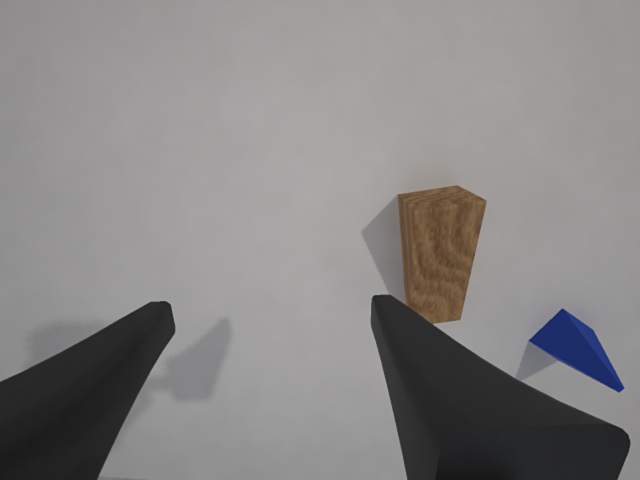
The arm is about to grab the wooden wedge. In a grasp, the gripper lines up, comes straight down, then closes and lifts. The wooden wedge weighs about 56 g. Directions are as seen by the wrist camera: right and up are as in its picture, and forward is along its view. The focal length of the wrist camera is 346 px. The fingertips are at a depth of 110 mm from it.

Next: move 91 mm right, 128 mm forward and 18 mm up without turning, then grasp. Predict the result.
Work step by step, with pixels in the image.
Open fingertips: (384, 248) and (475, 246)
Their height above the table: 7 mm
Way in: clear.
The fingers overlap it by 23 mm from their tips.
Width at the pads: 41 mm
Once gripped, the pads press on it about 5° from head-on.
Weight: about 56 g
Center of mass: (436, 248), 2 mm horizontally from the middle of where it's gripped
The pads can hold that.
Answer: It's held firmly, and lifts cleanly.

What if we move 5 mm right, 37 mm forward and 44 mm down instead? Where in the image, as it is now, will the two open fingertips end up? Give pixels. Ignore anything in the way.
(222, 402) and (371, 397)

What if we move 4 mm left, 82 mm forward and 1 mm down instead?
(228, 286) and (342, 282)
